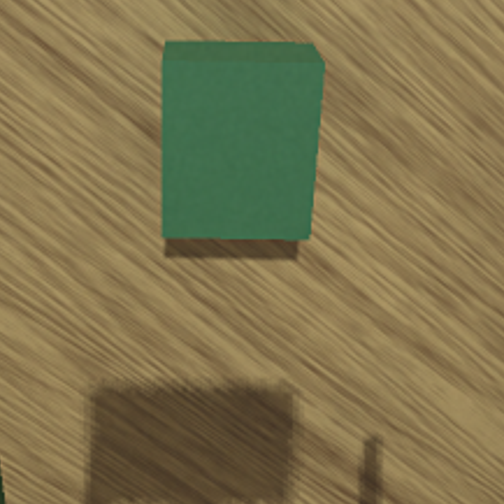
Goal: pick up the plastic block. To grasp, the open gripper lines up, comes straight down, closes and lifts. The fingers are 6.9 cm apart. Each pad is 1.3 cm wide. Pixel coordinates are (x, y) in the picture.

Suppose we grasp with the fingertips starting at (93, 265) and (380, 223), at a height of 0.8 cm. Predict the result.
A finger catches its edge, and pushes it aside.
